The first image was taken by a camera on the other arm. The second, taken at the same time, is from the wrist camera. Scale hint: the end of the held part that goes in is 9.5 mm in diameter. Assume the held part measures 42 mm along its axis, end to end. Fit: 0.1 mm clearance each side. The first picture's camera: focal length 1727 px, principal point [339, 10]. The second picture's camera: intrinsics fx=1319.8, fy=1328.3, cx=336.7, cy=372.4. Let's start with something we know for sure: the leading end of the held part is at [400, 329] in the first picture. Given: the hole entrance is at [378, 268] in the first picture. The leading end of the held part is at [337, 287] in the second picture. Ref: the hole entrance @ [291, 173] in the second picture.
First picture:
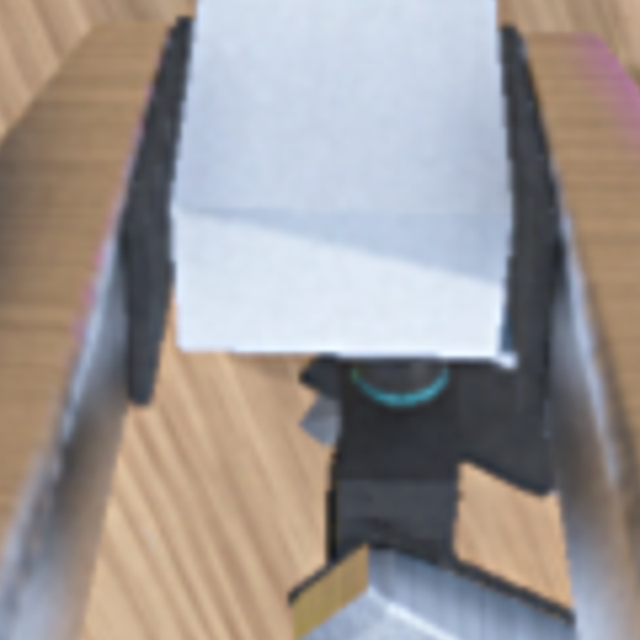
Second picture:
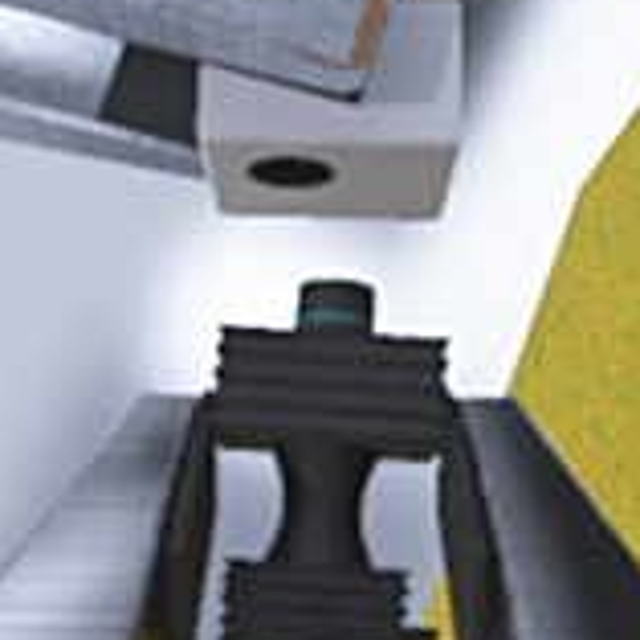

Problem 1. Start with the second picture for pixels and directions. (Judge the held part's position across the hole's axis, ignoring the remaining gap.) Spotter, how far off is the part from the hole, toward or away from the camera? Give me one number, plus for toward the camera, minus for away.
+2.7 mm

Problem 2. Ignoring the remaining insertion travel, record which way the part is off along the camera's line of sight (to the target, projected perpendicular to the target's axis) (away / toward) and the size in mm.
Toward, 2.7 mm

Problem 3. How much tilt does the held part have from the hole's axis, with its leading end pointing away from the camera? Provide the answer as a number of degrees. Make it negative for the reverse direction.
0

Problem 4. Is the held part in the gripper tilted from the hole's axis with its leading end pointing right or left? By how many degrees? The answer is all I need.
right, 2°

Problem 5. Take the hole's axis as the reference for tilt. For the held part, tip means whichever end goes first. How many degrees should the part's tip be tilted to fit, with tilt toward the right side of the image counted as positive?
-2°
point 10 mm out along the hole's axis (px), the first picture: [375, 341]
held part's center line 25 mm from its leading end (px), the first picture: [391, 493]
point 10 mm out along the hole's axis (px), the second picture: [288, 253]
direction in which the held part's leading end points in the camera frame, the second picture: [0.07, -0.97, 0.21]
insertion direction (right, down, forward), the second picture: [0.02, -0.98, 0.21]
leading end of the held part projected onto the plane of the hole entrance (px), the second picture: [339, 166]
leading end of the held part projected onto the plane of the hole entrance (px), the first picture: [407, 222]
